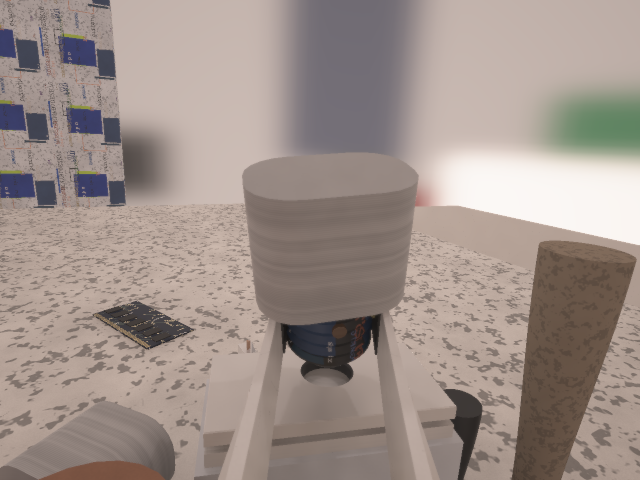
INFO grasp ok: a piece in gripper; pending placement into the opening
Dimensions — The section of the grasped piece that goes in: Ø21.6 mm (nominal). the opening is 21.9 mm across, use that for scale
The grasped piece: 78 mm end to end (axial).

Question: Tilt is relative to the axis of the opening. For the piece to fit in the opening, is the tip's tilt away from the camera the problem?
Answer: Yes
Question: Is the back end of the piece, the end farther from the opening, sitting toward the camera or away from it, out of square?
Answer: Toward the camera
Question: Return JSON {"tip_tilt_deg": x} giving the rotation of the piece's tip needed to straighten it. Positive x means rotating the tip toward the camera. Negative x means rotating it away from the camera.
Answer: {"tip_tilt_deg": 16}
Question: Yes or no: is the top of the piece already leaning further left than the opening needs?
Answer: yes
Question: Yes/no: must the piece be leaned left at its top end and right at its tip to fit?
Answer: no
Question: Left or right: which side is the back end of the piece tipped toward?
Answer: Left
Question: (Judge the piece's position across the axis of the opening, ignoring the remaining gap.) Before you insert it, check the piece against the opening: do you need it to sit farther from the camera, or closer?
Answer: Farther
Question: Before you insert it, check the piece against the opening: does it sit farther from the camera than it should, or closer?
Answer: Closer
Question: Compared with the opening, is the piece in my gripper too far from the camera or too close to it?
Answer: It's too close to the camera.
